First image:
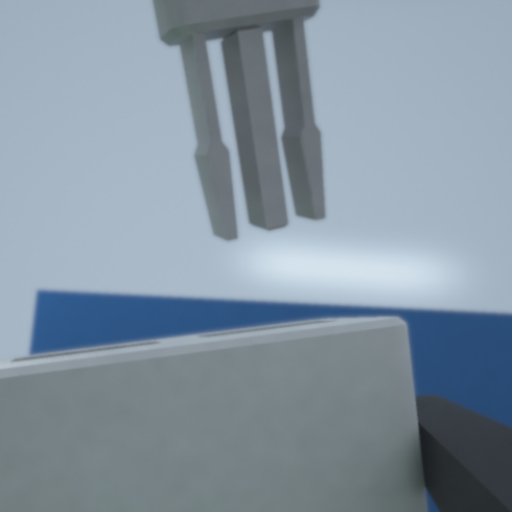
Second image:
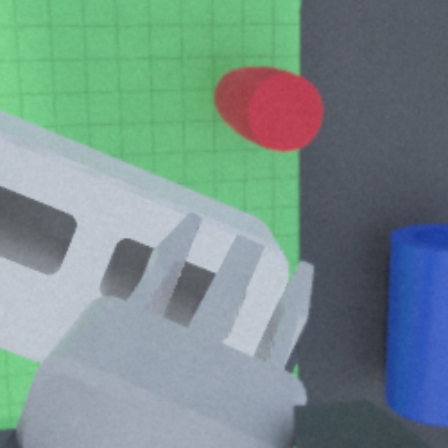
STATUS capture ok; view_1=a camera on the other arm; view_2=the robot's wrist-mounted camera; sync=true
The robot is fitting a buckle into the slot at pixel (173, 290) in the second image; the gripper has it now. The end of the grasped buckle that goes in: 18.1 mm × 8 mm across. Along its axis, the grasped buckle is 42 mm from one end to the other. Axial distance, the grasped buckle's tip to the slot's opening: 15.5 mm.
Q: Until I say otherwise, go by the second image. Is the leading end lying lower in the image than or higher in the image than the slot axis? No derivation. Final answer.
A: higher

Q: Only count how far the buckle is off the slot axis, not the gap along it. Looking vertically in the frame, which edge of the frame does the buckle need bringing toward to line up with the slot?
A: The bottom edge

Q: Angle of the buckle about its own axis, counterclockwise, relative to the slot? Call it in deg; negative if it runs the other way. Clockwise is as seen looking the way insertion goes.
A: 1

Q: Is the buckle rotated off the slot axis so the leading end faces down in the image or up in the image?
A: up

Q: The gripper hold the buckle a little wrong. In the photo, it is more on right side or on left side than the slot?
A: Right side

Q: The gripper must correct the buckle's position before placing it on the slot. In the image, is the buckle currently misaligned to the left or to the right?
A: To the right
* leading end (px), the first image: (268, 226)
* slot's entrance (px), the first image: (265, 328)
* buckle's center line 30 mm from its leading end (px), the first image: (238, 17)
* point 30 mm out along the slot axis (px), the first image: (240, 116)
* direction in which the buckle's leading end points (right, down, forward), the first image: [0.17, 0.93, 0.32]
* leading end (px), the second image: (240, 266)
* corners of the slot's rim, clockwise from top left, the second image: (120, 234), (250, 287), (225, 345), (95, 294)
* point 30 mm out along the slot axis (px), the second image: (169, 346)
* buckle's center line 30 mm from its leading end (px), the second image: (182, 387)
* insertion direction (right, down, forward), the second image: [-0.09, -0.17, 0.98]
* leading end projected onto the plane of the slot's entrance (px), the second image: (233, 247)
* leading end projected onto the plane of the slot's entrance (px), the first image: (279, 324)

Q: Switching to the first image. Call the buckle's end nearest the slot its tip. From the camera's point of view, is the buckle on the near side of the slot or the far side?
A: The far side.

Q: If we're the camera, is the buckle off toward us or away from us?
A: away from us
